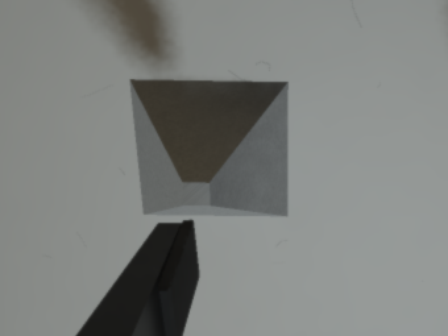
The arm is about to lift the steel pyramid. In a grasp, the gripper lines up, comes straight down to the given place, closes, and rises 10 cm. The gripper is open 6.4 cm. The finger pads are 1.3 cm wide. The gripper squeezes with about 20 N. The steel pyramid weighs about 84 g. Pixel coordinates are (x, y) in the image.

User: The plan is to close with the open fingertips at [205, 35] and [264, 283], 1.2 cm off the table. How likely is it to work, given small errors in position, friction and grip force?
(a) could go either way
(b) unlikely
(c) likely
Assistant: b
